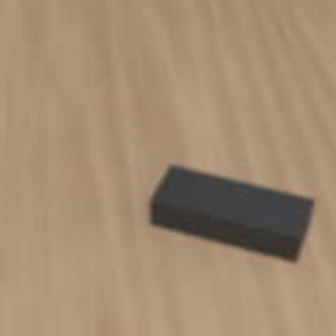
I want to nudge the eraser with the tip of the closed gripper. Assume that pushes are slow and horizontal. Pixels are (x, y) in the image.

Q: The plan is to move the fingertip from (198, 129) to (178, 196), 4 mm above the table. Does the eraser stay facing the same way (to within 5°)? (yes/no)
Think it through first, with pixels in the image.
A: In the image, it goes mostly down.
The center of mass is at (231, 212).
The push's line passes left of the center of mass.
Pushing down, left of the center of mass, turns it counterclockwise.
Answer: no
